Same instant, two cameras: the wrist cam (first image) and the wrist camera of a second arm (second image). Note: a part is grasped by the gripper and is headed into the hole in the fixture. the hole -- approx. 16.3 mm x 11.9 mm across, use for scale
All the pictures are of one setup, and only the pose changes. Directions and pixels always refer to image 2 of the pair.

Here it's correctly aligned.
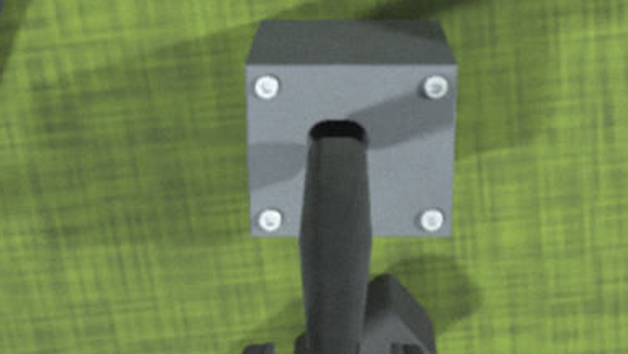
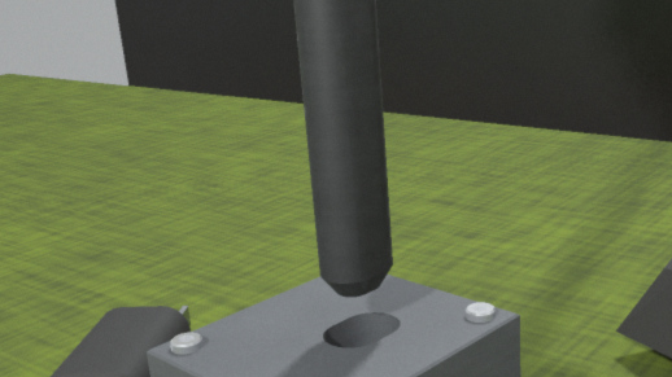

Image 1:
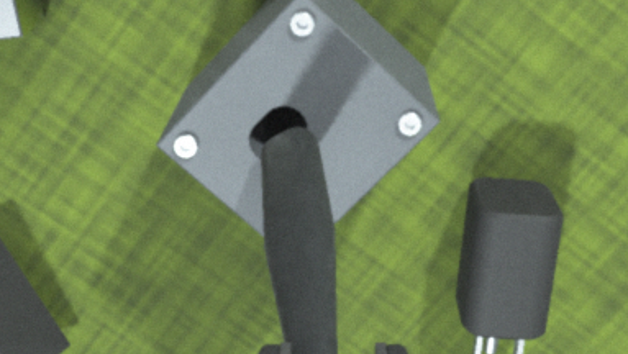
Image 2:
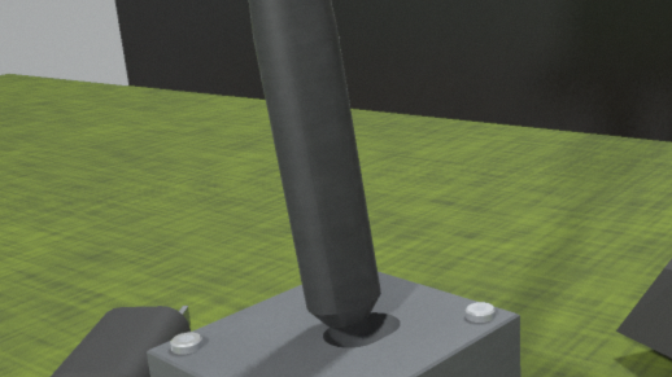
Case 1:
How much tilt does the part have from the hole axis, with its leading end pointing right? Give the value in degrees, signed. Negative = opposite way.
5
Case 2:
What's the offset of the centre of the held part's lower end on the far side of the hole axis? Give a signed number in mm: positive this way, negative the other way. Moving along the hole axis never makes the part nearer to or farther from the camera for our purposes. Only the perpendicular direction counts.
2.9
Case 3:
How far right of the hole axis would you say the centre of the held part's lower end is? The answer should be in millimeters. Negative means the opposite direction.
-2.6

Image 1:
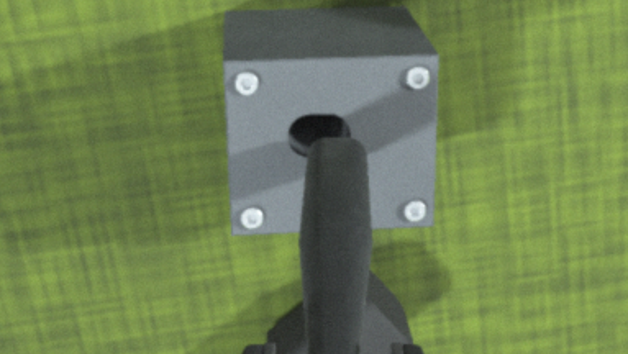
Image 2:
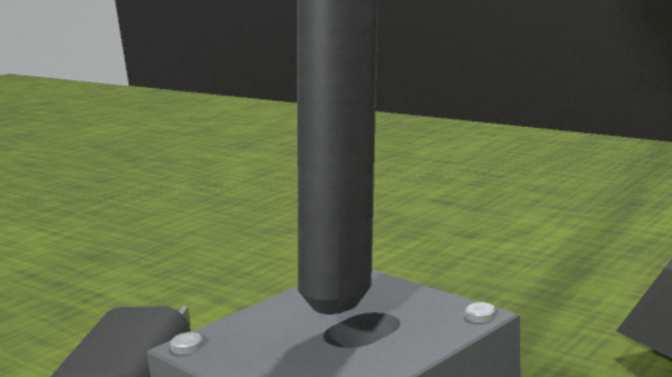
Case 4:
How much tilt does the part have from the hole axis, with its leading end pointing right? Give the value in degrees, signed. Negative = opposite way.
-5
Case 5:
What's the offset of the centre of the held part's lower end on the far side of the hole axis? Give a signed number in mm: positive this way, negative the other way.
-0.8
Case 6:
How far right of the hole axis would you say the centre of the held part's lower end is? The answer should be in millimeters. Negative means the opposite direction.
-4.7

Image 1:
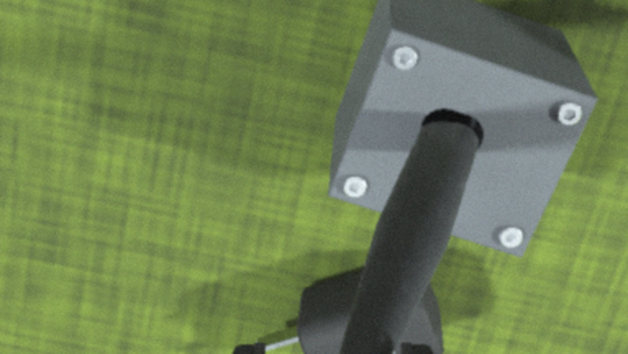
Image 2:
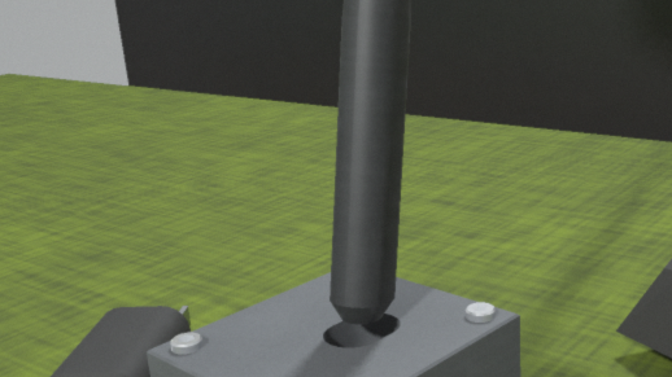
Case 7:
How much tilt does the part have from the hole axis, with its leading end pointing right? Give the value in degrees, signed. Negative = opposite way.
-7
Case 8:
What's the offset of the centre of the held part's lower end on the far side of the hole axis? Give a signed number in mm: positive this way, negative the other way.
0.6
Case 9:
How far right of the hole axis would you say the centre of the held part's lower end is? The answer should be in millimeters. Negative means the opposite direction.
0.1
